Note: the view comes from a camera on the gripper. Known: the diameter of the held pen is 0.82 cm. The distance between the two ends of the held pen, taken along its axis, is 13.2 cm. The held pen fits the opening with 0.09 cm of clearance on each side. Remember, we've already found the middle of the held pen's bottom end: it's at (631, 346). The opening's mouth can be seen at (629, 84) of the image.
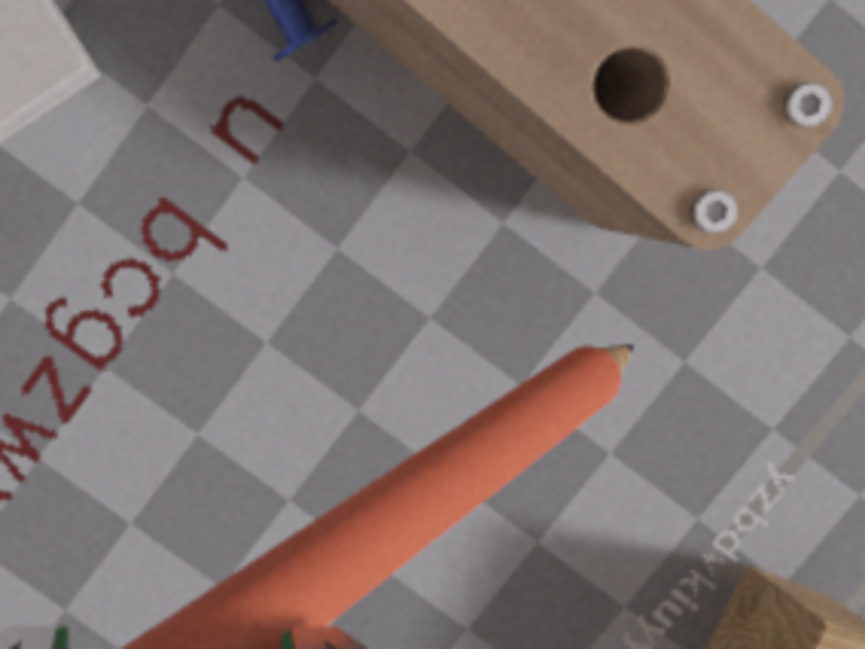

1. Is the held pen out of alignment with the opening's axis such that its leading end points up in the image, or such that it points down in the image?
up

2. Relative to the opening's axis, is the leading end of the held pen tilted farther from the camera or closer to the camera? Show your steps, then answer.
Leading end at (631, 346)
50 mm back along its center line: (490, 447)
If it were straight, that would be at (774, 410)
The difference has a component of 243.2 px closer to the camera
At about 9.27 px/mm, that's 243.2 / 9.27 = 26.2 mm
Its back end leans asin(26.2 / 50) = 32° that way, so its leading end points farther from the camera
So: farther
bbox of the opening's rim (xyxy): [593, 47, 665, 121]
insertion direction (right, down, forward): [0.01, -0.20, 0.98]
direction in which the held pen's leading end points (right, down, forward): [0.56, -0.28, 0.78]
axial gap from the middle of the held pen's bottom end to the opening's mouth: 9.0 mm
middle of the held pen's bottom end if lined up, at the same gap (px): (649, 81)
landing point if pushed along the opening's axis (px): (612, 338)
